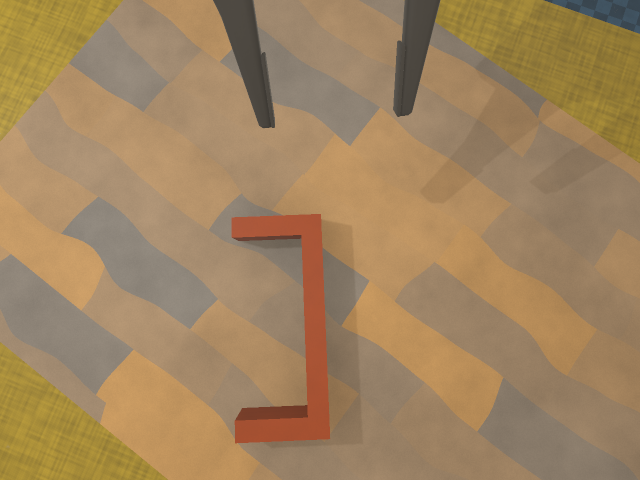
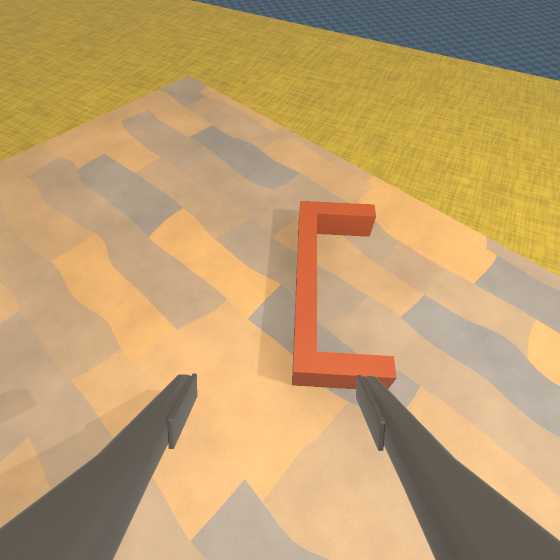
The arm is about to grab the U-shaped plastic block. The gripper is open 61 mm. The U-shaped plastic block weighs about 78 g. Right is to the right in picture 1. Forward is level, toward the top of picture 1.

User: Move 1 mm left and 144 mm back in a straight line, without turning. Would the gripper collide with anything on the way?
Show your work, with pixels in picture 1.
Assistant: Path of the gripper's tip: [335, 118] to [333, 415]
Height above the table: 101 mm to 101 mm
Nothing is in the way.
Answer: No.
